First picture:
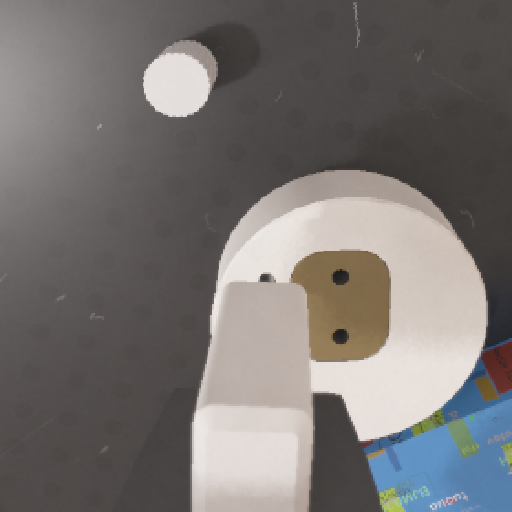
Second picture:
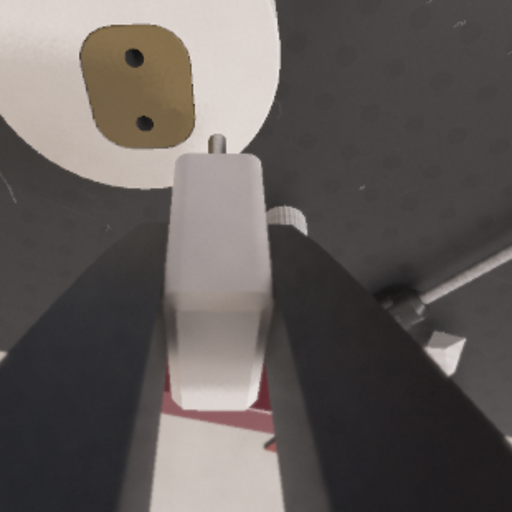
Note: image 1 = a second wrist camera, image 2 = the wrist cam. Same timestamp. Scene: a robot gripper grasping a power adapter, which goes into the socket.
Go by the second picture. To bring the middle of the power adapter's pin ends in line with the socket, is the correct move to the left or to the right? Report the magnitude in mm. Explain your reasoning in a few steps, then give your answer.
Tip at (216, 170), socket at (139, 92)
Gap along the axis ≈ 19.2 mm
Pushed straight in, it lands at (219, 129)
Its miss has a component of 84.4 px to the right
Scale that way ≈ 3.67 px/mm
Offset = 84.4 / 3.67 = 23.0 mm
Answer: 23.0 mm left
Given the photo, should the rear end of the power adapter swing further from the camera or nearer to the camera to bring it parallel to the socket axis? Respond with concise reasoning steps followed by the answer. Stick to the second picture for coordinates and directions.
If it were straight, the power adapter would be seen about 37° from end-on
It's seen about 39° from end-on
Its rear end leans 39 - 37 = 2° further from the camera, so its tip points nearer to the camera
Answer: nearer
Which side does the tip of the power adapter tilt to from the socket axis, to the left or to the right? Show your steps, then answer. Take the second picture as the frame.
Tip at (216, 170)
50 mm back along its center line: (216, 339)
If it were straight, that would be at (205, 332)
The difference has a component of 12.3 px to the right
At about 5.28 px/mm, that's 12.3 / 5.28 = 2.3 mm
Its rear end leans asin(2.3 / 50) = 3° that way, so its tip points to the left
Answer: left
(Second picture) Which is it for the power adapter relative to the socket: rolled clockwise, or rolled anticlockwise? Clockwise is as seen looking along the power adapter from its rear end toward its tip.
clockwise
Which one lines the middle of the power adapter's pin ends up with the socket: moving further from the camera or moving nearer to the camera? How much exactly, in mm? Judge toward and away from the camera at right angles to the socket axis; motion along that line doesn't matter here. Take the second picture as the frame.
6.5 mm nearer
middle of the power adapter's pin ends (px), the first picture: (265, 316)
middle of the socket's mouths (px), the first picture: (340, 307)
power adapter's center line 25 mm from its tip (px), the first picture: (259, 388)
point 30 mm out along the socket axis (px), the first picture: (355, 386)
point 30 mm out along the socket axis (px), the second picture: (120, 158)
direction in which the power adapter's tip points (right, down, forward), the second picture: [0.01, -0.74, 0.67]
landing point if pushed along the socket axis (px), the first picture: (266, 272)
